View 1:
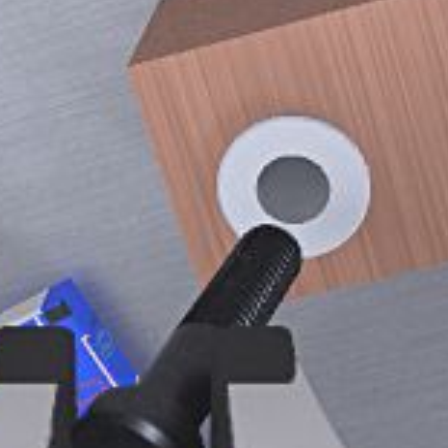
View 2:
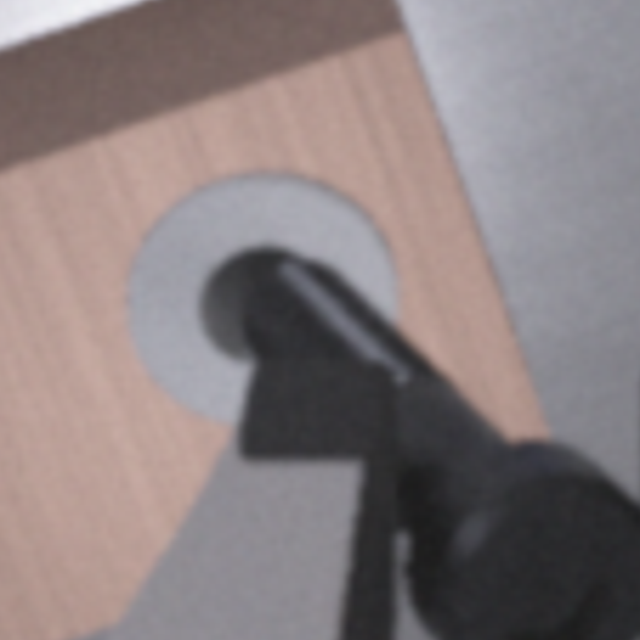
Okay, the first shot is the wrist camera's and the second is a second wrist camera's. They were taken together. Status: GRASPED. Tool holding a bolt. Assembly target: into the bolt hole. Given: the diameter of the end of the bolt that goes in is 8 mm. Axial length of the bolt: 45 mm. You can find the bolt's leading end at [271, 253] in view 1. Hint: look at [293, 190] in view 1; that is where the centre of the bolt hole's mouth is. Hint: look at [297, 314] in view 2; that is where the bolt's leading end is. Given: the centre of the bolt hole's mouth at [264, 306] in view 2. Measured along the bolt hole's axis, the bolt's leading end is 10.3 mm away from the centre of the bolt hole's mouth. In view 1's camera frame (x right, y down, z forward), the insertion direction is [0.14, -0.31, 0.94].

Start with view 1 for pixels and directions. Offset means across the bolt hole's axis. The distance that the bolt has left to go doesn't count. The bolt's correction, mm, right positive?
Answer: 1.4 mm
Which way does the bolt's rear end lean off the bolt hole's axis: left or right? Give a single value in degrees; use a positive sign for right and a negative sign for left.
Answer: -13
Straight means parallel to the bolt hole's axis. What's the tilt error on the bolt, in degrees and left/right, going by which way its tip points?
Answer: 13° right
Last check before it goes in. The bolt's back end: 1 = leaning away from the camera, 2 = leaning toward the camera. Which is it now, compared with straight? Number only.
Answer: 1
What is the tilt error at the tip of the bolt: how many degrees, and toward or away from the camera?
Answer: 5° toward the camera
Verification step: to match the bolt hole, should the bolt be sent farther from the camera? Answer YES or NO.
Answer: NO
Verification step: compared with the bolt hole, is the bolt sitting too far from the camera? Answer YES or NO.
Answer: YES
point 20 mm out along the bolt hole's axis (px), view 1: [282, 261]
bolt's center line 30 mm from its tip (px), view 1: [179, 389]
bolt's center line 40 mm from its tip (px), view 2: [521, 557]
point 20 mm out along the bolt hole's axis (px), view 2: [278, 433]
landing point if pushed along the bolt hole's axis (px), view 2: [289, 255]
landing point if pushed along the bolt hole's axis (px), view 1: [277, 217]
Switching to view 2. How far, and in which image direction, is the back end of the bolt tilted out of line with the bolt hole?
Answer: 14° to the right
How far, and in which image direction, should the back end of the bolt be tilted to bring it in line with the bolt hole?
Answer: 14° to the left
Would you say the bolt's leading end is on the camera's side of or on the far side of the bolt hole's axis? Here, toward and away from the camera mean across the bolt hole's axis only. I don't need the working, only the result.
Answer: camera's side
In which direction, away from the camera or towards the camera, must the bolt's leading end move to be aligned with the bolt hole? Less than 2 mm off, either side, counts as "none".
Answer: away
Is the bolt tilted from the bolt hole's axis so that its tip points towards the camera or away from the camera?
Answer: away
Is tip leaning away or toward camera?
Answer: away
